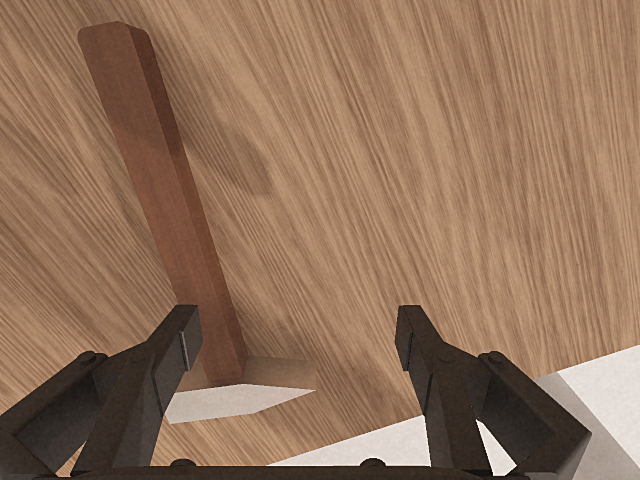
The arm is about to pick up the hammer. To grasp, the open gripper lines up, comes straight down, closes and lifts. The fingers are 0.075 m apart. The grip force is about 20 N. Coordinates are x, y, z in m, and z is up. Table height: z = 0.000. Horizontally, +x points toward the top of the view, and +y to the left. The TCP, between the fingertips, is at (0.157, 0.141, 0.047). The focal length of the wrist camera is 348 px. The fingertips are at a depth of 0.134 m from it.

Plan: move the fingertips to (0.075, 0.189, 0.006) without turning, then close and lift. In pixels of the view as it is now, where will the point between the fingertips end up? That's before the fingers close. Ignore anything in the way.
(224, 396)

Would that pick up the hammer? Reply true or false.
false

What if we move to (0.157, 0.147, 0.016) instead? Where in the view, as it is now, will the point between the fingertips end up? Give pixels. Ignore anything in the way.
(288, 284)

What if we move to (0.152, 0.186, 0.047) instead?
(184, 335)

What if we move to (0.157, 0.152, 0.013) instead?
(279, 280)

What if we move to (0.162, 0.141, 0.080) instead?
(292, 380)

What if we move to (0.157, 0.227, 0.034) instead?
(92, 306)
